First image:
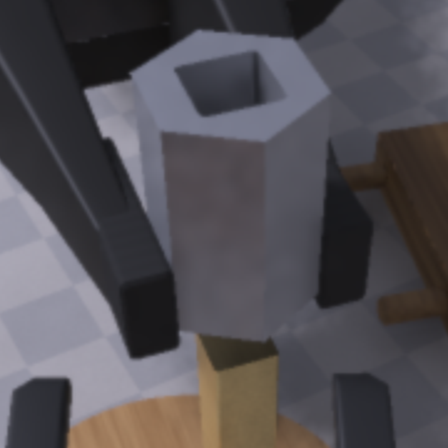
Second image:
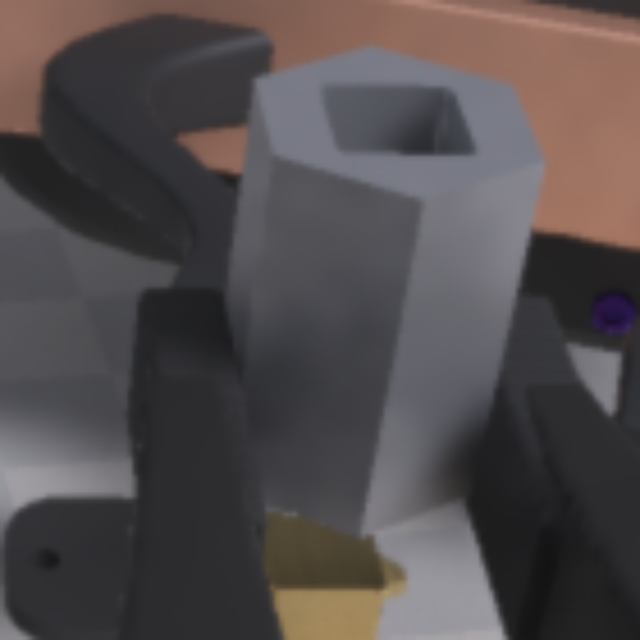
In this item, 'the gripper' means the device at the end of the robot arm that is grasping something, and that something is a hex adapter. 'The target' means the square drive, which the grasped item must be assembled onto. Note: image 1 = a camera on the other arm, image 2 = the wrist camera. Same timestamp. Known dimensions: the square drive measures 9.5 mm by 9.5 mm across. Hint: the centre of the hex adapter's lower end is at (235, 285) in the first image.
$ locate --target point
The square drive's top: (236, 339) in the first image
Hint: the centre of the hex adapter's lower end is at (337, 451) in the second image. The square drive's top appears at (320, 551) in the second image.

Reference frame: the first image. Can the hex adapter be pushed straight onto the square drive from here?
Yes. It's lined up and straight, so slide it straight on.
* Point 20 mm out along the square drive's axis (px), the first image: (233, 230)
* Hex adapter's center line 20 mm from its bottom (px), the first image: (231, 161)
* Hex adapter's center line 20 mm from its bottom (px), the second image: (375, 239)
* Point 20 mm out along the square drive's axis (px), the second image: (354, 354)
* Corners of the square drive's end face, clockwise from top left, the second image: (255, 512), (368, 515), (387, 591), (269, 588)
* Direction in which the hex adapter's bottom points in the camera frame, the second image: [-0.02, 0.81, 0.59]
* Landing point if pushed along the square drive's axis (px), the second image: (320, 551)
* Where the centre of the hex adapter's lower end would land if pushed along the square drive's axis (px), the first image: (236, 339)
